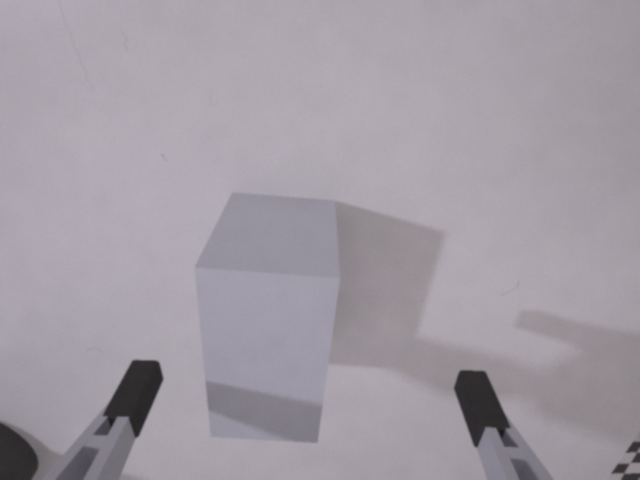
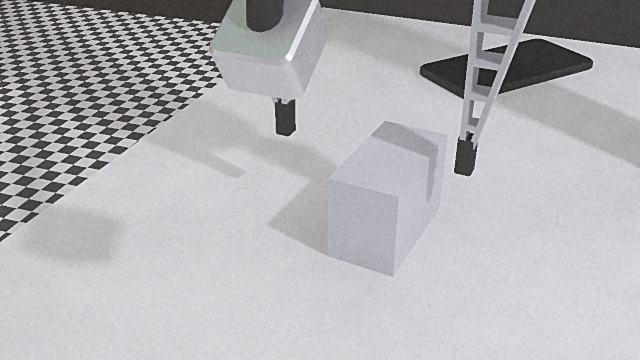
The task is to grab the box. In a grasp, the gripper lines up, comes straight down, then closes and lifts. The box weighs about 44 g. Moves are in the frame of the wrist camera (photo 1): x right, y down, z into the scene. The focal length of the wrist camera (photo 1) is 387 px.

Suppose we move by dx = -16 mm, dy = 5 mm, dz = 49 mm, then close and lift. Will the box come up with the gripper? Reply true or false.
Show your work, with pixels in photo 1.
Open fingertips: (170, 346) and (386, 353)
Their height above the table: 10 mm
Way in: clear.
The fingers overlap it by 43 mm from their tips.
Width at the pads: 41 mm
Once gripped, the pads press on it head-on.
Weight: about 44 g
Center of mass: (274, 315), 38 mm horizontally from the middle of where it's gripped
The pads can hold that.
Answer: true

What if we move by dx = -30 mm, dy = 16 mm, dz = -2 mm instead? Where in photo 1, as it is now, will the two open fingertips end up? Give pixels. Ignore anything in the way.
(74, 418) and (371, 427)

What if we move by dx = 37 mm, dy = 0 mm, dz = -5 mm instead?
(265, 375) and (568, 384)
